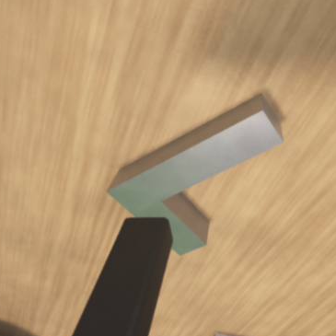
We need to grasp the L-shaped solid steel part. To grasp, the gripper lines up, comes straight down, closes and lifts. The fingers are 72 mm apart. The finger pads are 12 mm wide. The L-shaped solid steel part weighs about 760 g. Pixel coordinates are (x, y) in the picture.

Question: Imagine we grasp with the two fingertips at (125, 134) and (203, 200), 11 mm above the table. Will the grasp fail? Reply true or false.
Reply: false
